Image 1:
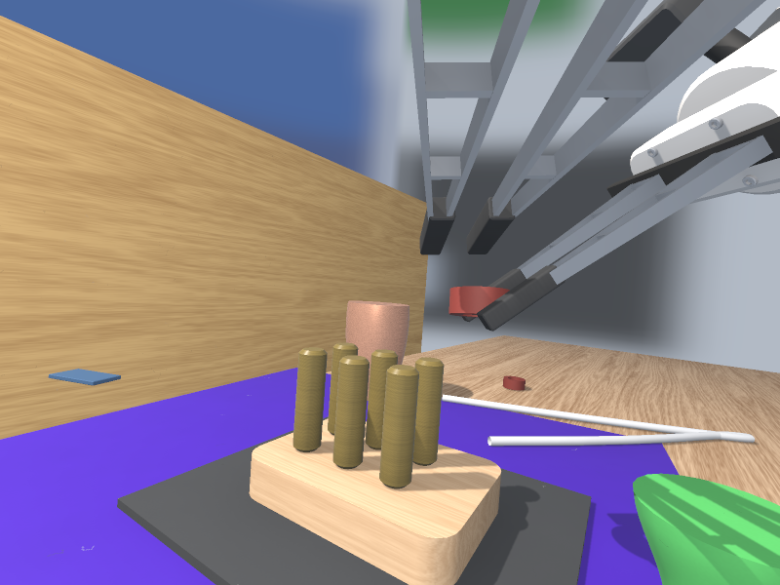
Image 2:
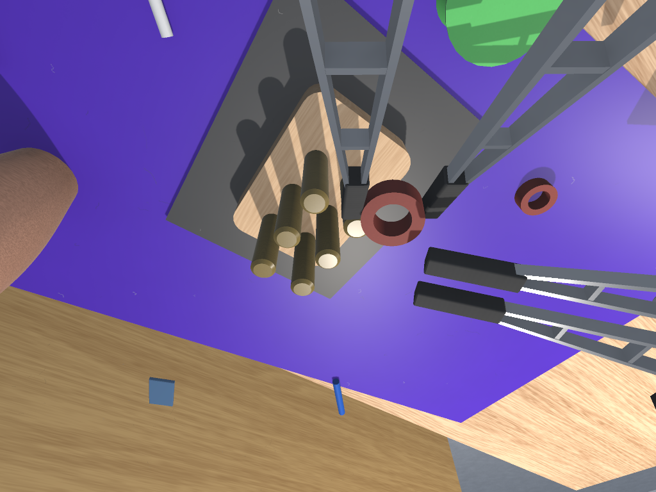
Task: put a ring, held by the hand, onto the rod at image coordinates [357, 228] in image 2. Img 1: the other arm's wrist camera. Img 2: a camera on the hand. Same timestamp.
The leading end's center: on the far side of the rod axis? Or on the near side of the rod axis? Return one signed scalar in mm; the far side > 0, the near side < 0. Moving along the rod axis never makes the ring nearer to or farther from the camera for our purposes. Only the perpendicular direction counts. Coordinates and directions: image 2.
-26.7
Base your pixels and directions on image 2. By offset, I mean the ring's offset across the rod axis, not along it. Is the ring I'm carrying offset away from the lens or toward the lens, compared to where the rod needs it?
It's offset toward the lens.
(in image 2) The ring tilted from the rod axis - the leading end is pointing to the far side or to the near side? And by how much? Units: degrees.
2° to the far side
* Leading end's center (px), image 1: (479, 316)
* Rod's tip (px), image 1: (403, 367)
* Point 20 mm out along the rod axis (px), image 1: (406, 324)
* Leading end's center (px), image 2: (391, 206)
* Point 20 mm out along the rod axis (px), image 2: (360, 251)
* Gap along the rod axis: 27.0 mm
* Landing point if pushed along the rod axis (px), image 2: (383, 178)
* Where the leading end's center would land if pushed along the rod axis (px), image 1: (474, 377)
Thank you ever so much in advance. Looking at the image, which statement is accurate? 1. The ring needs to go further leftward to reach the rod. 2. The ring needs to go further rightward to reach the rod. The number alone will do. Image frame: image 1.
1
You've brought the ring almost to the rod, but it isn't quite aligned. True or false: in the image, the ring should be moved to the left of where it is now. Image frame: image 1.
True
